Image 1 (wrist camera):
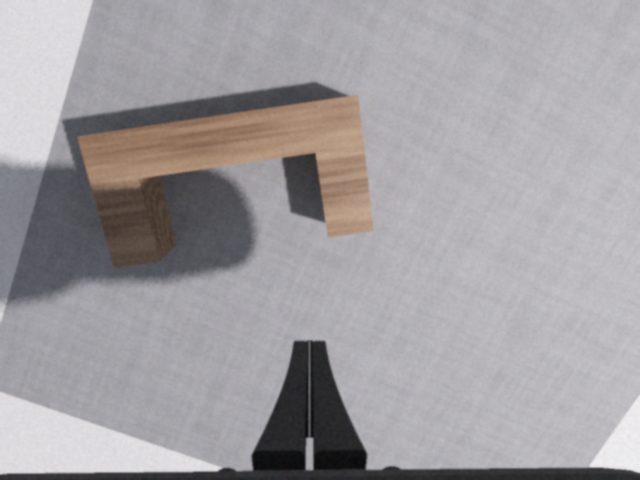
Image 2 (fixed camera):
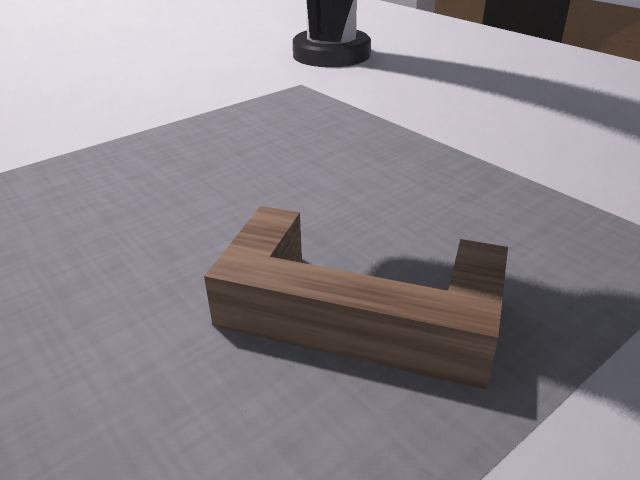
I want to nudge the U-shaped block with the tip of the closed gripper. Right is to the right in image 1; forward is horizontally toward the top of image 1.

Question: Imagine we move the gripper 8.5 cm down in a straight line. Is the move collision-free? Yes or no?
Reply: Yes
